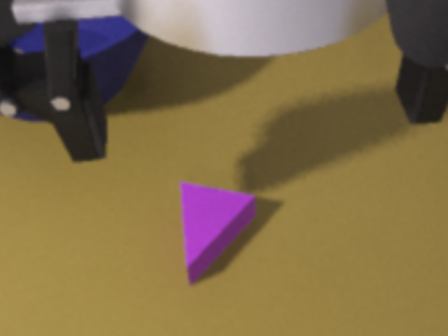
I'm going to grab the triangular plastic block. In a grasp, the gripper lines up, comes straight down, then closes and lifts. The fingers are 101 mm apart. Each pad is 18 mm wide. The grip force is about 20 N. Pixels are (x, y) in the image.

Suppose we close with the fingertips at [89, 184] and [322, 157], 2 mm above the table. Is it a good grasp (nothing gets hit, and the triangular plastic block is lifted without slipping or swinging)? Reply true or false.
false
